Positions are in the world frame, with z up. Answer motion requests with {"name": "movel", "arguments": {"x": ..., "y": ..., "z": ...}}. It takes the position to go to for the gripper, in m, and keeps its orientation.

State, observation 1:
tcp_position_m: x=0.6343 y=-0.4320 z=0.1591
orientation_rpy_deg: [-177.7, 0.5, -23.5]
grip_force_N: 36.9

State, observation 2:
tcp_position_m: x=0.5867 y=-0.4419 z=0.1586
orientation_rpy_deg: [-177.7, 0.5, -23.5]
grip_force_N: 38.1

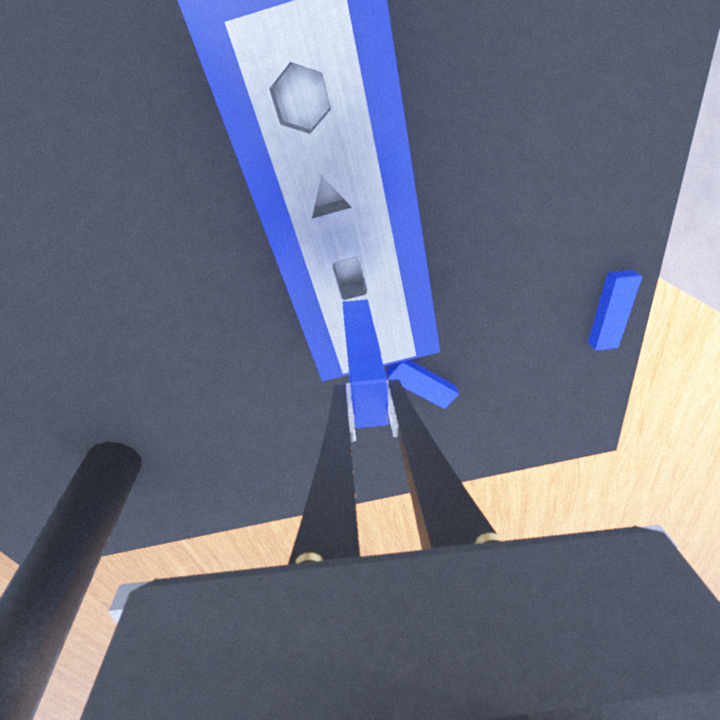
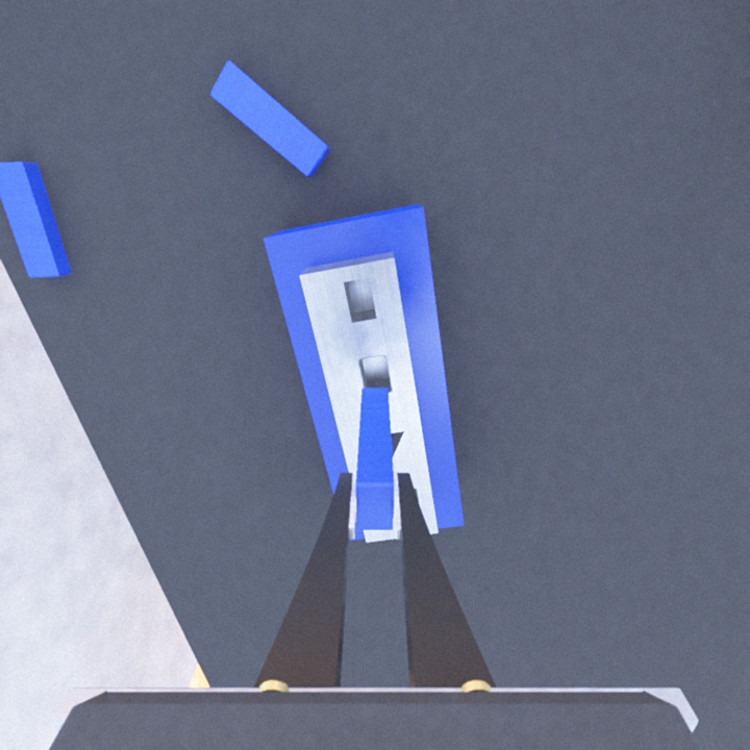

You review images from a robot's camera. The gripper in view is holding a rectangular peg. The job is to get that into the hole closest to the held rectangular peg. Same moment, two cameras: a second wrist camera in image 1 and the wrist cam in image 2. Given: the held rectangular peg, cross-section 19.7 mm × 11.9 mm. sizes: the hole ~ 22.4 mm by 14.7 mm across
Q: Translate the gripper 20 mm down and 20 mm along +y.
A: {"name": "movel", "arguments": {"x": 0.5867, "y": -0.4219, "z": 0.1386}}

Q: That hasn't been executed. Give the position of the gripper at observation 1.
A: x=0.6343 y=-0.4320 z=0.1591

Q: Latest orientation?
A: [-177.7, 0.5, -23.5]

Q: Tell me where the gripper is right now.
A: x=0.5867 y=-0.4419 z=0.1586
